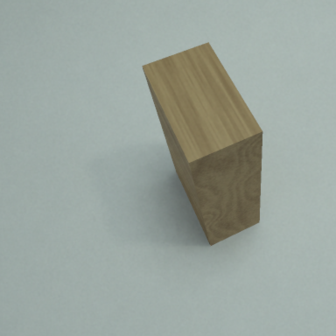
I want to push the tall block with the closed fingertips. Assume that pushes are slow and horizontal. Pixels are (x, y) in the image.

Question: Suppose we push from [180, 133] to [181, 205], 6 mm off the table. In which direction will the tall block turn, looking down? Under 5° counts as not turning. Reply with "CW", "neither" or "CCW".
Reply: CCW
